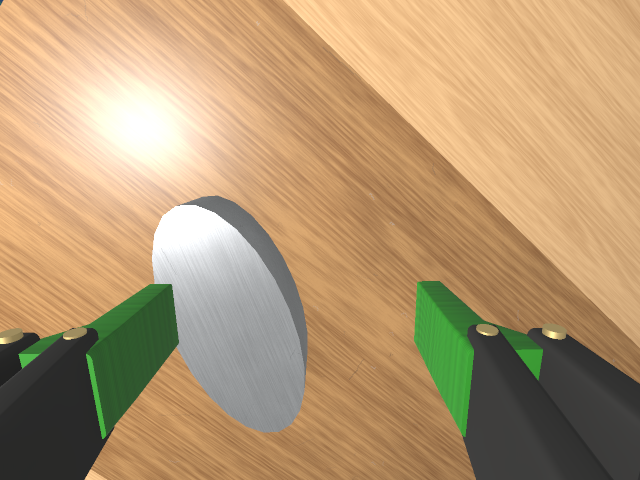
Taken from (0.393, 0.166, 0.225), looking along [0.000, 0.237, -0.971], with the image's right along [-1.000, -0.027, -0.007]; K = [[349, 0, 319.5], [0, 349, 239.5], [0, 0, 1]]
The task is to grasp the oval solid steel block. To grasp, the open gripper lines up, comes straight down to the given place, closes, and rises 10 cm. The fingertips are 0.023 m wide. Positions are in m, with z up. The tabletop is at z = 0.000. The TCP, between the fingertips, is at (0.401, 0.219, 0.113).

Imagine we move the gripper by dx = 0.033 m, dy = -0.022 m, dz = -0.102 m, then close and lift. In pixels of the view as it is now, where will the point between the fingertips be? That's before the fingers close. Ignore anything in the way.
(254, 205)

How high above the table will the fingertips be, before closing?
0.012 m

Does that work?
No

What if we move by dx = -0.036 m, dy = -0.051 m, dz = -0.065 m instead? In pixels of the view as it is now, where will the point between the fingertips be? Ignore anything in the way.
(380, 161)

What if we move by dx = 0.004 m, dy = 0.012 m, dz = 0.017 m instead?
(276, 372)

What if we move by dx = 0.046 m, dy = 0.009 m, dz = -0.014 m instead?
(181, 316)

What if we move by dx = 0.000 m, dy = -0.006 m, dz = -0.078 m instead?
(305, 242)
